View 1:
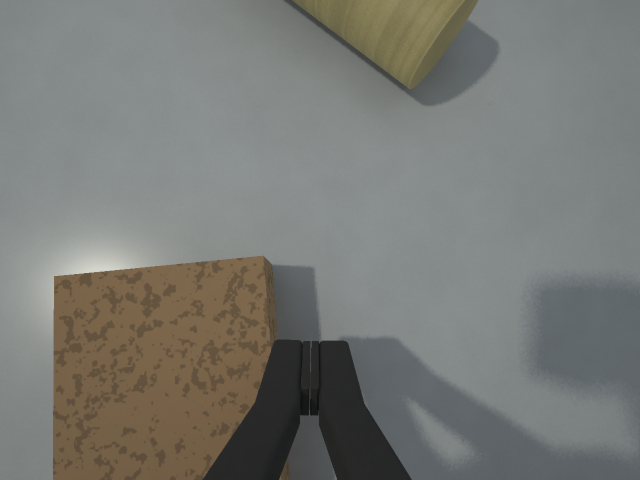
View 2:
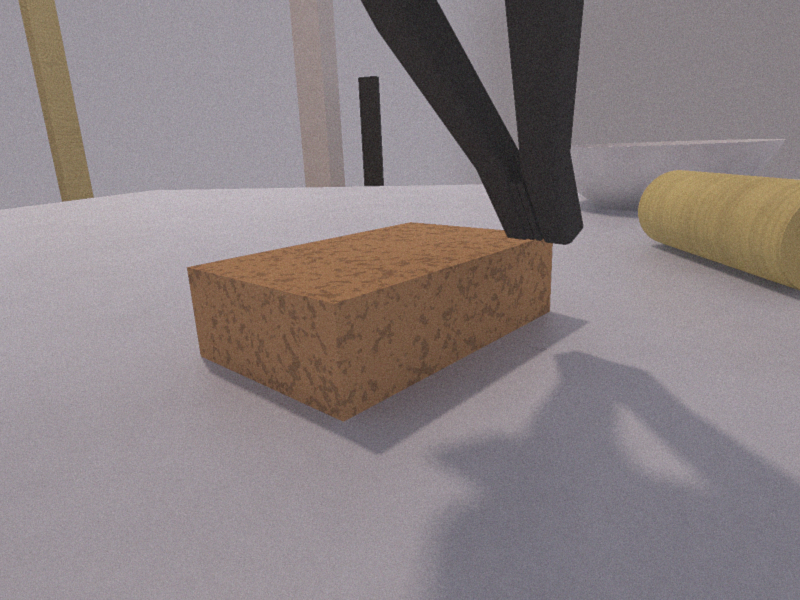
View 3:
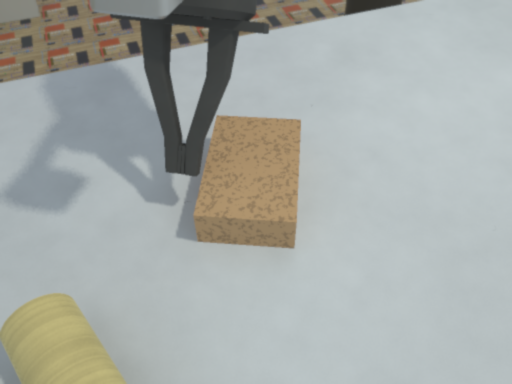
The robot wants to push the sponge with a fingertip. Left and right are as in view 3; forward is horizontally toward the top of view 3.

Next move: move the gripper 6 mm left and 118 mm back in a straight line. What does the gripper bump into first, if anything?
Nothing
